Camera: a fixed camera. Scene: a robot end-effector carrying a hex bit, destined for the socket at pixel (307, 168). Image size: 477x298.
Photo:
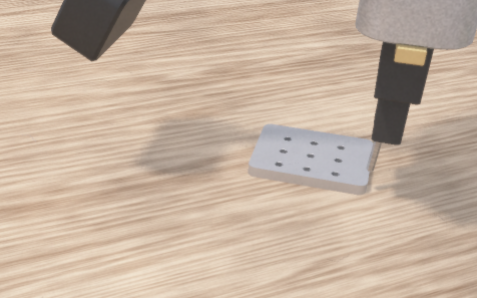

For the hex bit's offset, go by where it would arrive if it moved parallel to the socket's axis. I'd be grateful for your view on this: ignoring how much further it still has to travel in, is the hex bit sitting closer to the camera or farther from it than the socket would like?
closer

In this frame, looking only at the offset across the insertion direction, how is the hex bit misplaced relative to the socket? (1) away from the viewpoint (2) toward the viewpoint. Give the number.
2

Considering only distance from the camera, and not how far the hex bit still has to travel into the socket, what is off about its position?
It is too close to the camera

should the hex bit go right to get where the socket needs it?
no

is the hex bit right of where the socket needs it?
yes

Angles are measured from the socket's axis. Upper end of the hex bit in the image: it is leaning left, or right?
right

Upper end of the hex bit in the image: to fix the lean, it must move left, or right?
left
